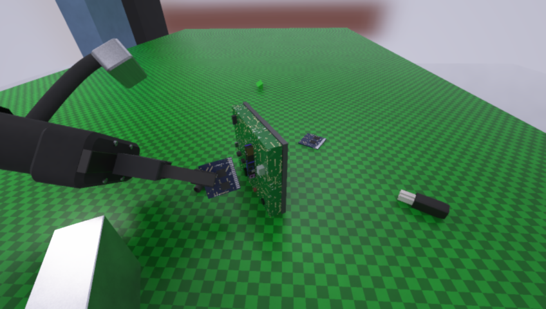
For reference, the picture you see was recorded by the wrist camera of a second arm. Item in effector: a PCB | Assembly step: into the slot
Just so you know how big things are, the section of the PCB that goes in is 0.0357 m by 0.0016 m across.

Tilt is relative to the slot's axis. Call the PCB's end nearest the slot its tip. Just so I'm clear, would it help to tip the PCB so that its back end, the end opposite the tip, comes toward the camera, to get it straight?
Yes
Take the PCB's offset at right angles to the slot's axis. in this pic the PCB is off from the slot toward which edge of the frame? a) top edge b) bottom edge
b
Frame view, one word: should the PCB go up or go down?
up
